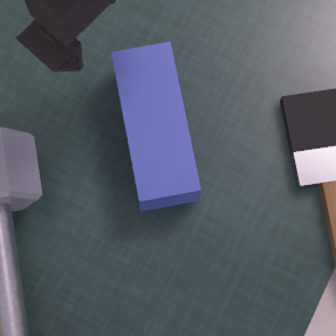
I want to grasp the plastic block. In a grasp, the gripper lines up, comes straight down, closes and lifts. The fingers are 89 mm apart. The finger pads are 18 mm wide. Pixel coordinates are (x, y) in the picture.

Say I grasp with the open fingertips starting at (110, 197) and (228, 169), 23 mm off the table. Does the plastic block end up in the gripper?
Yes
